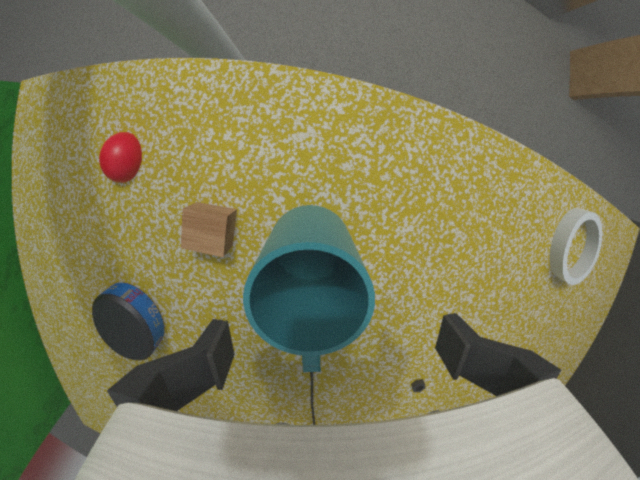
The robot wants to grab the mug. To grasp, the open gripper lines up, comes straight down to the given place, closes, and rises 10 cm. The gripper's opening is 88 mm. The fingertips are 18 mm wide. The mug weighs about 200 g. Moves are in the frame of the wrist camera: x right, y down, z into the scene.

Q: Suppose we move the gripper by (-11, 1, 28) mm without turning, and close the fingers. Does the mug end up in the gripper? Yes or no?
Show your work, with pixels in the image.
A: Open fingertips: (228, 320) and (397, 319)
Their height above the table: 104 mm
Way in: clear.
Between the pads: nothing. They close 5 mm short of it.
Answer: No

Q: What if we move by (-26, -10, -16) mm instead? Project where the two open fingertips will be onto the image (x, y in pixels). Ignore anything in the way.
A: (154, 319) and (392, 324)

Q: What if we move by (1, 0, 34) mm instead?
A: (253, 316) and (414, 312)
